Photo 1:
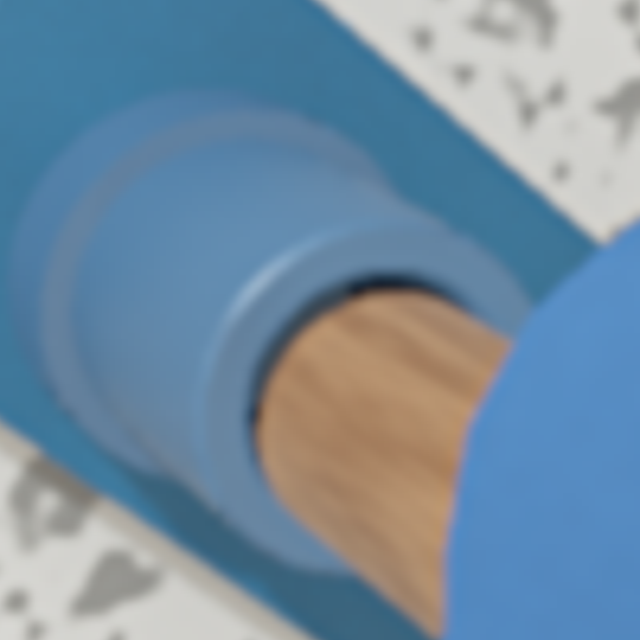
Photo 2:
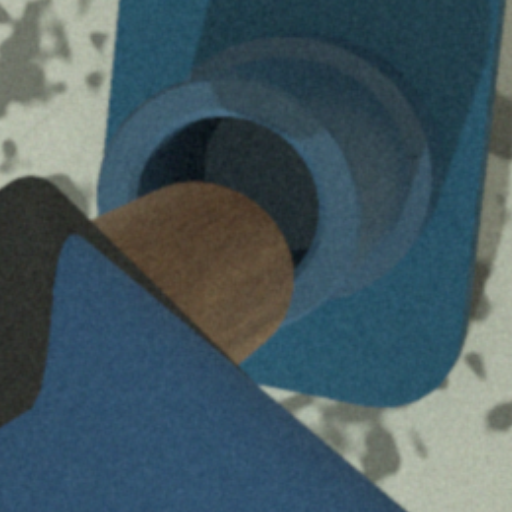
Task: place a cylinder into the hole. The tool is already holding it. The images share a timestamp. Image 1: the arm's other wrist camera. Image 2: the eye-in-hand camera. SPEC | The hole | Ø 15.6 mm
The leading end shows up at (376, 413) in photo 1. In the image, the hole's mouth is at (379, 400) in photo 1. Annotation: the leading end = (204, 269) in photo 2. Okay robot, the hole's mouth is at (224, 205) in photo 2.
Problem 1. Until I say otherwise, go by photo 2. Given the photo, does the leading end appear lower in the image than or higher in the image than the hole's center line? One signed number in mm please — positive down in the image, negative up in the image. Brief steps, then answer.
Leading end at (204, 269), hole at (224, 205)
Gap along the axis ≈ 9.2 mm
Pushed straight in, it lands at (228, 253)
Its miss has a component of 47.5 px down in the image
Scale that way ≈ 11.34 px/mm
Offset = 47.5 / 11.34 = 4.2 mm
Final answer: 4.2

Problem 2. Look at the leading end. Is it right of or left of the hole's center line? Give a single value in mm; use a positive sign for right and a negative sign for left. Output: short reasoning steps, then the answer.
Leading end at (204, 269), hole at (224, 205)
Gap along the axis ≈ 9.2 mm
Pushed straight in, it lands at (228, 253)
Its miss has a component of 4.7 px right
Scale that way ≈ 11.74 px/mm
Offset = 4.7 / 11.74 = 0.4 mm
Final answer: 0.4
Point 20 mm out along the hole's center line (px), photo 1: (507, 493)
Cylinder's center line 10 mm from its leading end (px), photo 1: (442, 459)
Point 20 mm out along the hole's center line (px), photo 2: (167, 237)
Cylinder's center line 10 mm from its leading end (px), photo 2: (173, 288)
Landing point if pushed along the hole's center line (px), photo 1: (323, 373)
